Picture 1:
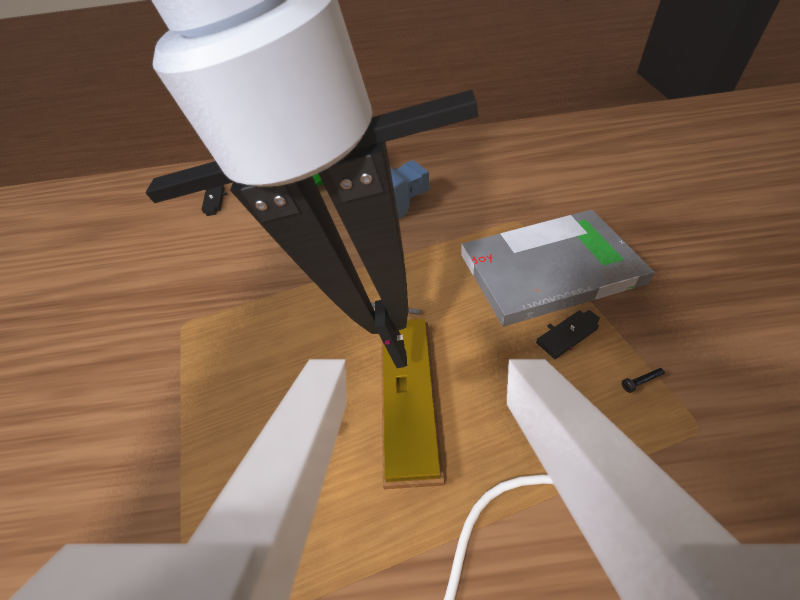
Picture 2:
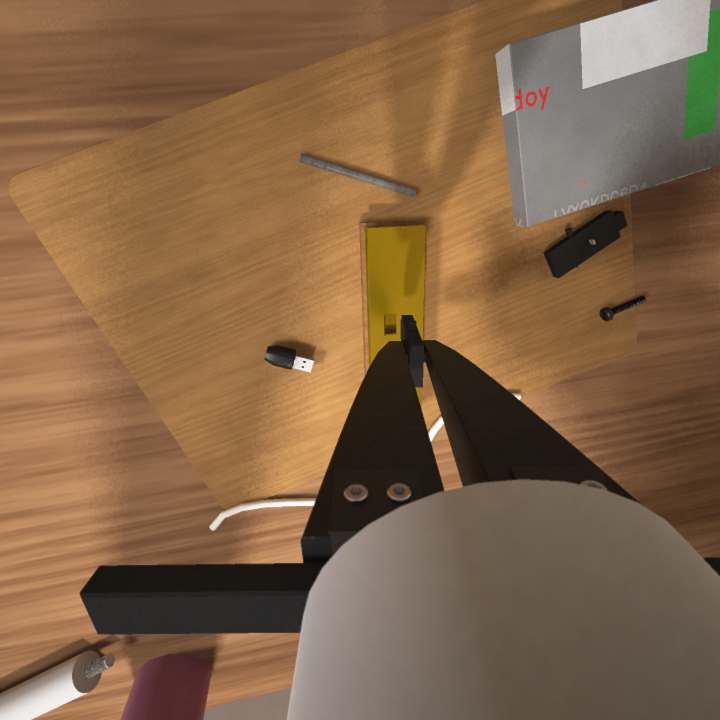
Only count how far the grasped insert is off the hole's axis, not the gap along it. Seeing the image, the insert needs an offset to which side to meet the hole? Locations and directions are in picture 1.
The left
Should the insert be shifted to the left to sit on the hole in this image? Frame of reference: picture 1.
Yes
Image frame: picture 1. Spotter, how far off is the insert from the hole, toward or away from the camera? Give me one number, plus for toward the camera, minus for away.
-4 mm
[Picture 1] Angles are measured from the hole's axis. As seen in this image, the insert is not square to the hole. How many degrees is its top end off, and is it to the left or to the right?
10 degrees, to the left
